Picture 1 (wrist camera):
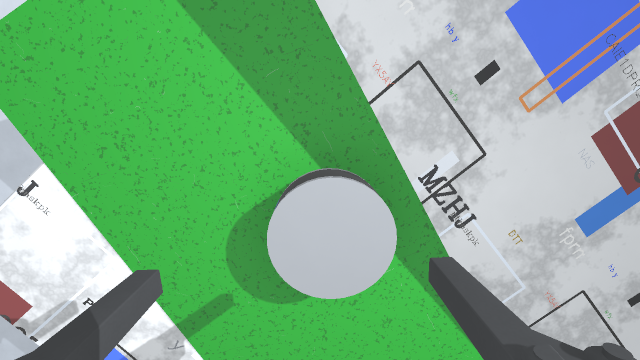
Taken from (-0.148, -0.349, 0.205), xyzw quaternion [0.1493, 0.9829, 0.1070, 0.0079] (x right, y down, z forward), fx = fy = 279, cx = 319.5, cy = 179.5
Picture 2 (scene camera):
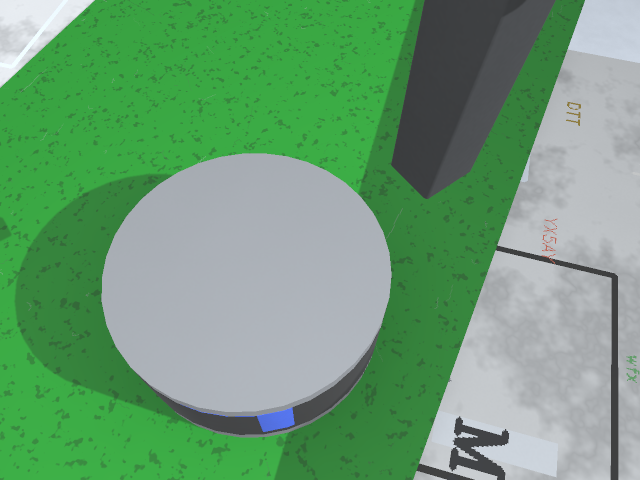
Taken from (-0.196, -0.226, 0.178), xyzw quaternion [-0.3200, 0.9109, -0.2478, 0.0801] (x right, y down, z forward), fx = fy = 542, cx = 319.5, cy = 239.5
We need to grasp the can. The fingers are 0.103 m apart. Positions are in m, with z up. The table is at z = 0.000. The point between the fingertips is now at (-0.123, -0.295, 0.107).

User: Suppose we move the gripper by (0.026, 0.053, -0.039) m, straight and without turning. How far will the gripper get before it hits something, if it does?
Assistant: All the way

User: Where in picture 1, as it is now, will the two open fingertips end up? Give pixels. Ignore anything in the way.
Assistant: (195, 334) and (376, 326)

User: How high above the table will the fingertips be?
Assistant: 0.068 m

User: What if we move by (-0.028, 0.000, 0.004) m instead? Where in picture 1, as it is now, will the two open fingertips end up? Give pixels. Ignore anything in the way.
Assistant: (228, 265) and (507, 253)

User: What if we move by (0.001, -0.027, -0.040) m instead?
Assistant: (180, 191) and (383, 183)
